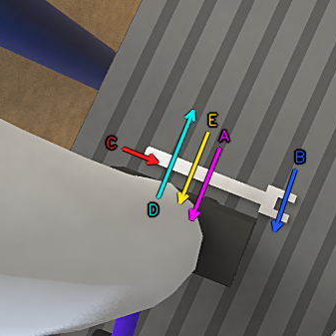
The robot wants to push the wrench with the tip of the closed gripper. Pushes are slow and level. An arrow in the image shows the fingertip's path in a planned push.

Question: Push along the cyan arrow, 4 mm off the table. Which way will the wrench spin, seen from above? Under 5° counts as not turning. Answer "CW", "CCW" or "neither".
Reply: CW
